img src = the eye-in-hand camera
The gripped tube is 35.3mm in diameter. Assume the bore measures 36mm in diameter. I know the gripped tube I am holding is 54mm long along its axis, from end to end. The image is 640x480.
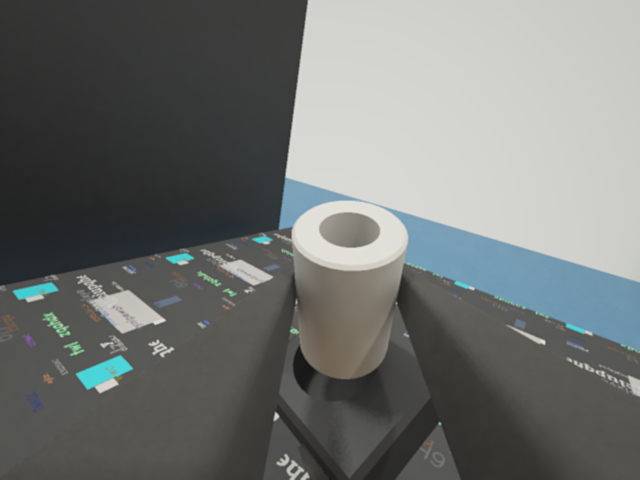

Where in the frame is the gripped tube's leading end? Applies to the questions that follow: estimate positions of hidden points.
[343, 337]
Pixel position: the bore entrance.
[334, 358]
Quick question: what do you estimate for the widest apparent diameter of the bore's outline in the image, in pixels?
86 px
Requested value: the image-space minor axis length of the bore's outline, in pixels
76 px
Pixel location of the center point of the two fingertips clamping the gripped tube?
[345, 277]
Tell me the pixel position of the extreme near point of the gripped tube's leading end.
[354, 378]
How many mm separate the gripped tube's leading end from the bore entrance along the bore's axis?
9.8 mm
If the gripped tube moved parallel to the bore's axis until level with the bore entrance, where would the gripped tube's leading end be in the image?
[346, 352]
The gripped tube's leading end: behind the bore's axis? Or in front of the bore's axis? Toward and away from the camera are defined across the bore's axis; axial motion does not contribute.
Behind
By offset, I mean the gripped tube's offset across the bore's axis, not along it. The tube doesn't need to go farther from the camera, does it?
No, it doesn't.
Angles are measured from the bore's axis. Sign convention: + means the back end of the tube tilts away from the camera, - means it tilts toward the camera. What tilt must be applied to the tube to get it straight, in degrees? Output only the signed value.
+3
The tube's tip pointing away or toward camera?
away
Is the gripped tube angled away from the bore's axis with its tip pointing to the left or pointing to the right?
Left
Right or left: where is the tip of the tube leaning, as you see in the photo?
left
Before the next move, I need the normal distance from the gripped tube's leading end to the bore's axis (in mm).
5.9 mm
